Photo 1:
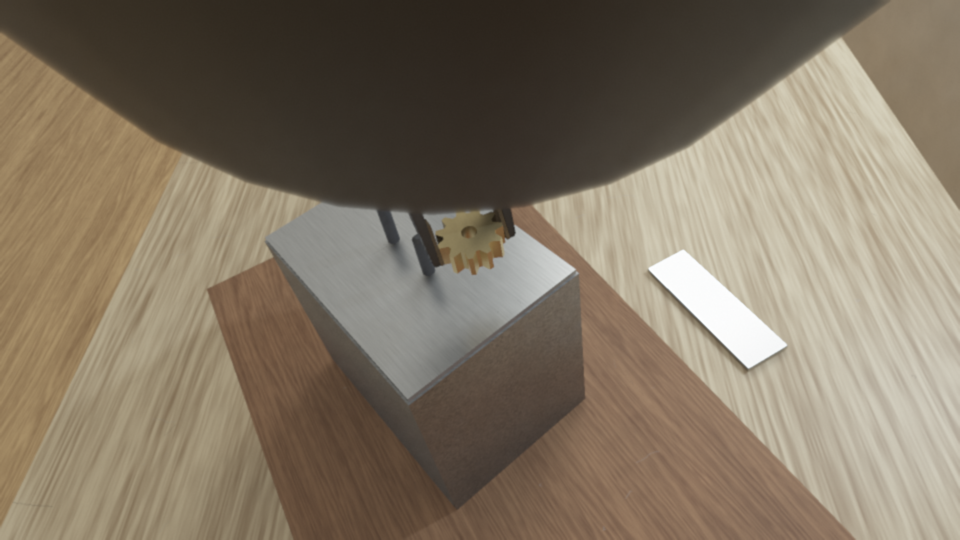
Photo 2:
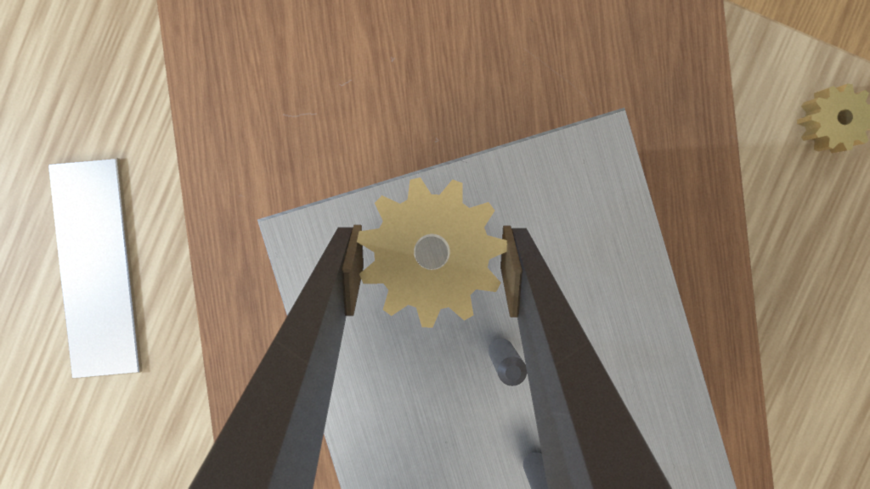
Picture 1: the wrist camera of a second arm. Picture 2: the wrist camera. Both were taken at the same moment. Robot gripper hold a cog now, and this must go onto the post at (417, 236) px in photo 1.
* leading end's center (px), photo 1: (472, 248)
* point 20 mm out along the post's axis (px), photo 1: (408, 207)
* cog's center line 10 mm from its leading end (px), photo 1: (469, 234)
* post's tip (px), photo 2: (513, 373)
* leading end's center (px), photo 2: (431, 252)
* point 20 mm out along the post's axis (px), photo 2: (525, 395)
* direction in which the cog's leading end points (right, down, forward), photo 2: [0.00, 0.03, 1.00]
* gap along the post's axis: 7.6 mm
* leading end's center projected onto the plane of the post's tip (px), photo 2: (431, 251)
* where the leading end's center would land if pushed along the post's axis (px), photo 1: (475, 259)
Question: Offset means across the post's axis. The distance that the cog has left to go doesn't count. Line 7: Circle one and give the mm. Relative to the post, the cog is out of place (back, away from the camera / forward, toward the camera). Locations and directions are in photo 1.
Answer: Forward, toward the camera, 25.6 mm
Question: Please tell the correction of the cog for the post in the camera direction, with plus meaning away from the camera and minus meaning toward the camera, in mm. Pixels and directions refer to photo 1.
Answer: +25.6 mm
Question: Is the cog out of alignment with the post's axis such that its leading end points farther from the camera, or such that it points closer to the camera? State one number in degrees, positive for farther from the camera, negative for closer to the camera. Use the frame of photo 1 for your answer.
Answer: +3
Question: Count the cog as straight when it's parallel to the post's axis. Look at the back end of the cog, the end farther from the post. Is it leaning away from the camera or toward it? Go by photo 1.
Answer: Toward it
